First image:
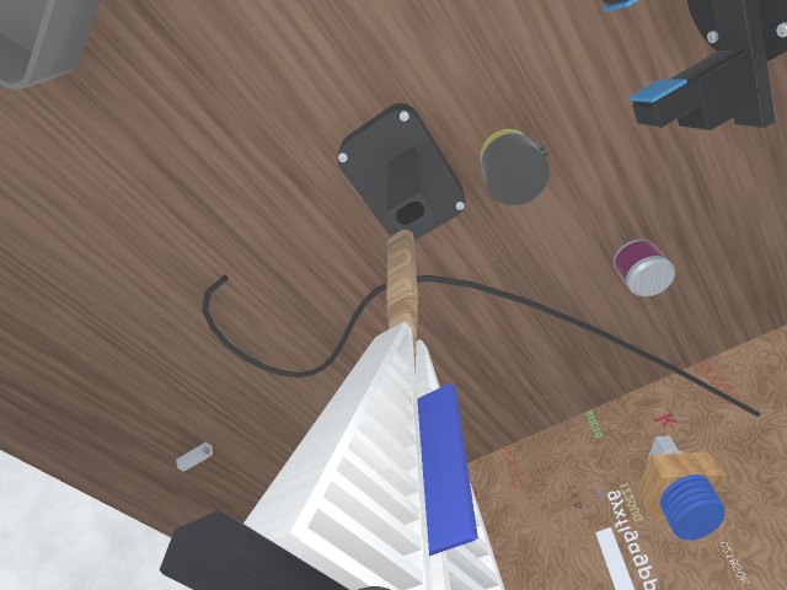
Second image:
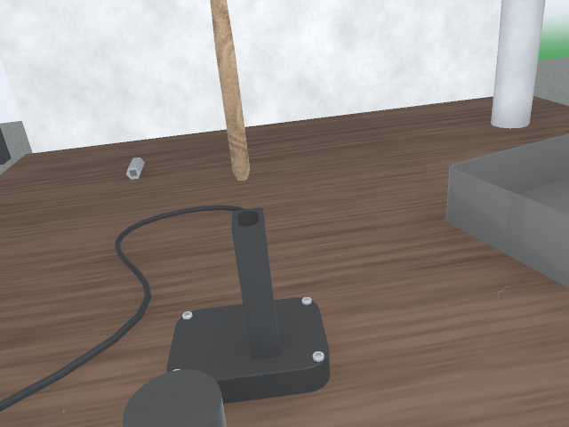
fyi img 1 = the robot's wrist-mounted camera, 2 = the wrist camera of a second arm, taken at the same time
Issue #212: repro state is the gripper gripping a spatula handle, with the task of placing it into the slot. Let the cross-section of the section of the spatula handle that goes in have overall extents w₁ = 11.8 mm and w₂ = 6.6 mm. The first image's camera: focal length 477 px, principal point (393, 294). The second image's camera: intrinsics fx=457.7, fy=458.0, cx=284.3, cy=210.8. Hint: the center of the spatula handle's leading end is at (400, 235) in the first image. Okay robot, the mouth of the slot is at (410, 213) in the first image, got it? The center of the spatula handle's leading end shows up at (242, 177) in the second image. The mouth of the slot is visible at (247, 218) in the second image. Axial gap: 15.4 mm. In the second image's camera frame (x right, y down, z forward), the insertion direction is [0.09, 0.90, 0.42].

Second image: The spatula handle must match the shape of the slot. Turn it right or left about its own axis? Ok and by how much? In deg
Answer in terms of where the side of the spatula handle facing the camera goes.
left, 1°
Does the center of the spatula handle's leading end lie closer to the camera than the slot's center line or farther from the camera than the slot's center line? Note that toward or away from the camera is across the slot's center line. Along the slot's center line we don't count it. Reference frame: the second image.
farther
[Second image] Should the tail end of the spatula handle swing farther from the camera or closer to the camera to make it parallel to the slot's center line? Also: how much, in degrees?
0°
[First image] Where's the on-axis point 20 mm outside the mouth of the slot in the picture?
(411, 234)
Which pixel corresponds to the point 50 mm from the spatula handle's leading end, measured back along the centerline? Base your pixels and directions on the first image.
(402, 304)
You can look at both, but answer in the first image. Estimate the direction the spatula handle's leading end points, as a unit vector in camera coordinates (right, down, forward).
[0.00, -0.57, 0.82]
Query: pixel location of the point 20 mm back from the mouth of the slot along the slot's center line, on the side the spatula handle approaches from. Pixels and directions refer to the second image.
(241, 171)
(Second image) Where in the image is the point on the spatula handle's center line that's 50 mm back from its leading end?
(224, 44)
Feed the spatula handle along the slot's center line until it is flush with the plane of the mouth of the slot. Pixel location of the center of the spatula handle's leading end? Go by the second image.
(247, 212)
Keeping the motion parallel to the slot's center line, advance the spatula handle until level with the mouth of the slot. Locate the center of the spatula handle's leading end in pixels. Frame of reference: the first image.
(400, 219)
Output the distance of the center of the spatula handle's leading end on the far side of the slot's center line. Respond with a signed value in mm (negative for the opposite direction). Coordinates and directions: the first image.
2.9
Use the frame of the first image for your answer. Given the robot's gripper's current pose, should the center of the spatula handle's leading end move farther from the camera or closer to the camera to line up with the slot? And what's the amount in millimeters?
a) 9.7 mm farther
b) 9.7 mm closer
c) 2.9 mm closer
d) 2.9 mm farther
c
